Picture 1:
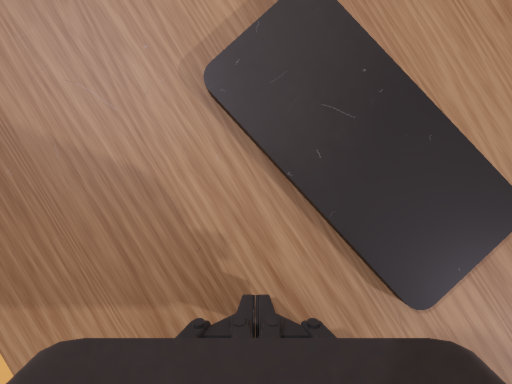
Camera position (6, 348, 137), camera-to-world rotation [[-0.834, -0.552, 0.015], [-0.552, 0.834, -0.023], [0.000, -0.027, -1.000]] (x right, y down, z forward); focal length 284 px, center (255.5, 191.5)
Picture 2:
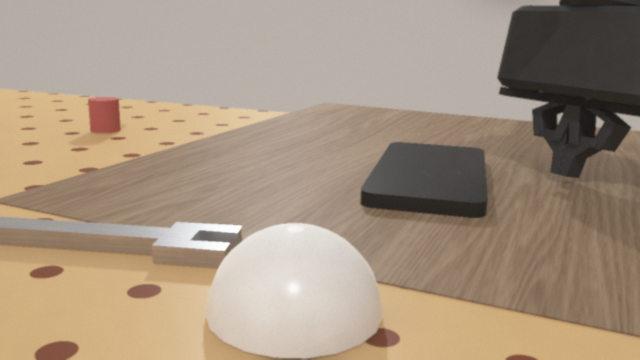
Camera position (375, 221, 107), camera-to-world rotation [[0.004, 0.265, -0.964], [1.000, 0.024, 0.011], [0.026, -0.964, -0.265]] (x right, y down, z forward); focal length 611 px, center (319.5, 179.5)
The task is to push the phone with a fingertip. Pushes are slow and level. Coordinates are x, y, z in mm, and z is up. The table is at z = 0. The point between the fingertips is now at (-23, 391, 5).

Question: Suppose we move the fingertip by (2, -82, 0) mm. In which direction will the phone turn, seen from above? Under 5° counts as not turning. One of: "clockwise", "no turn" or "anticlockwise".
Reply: no turn
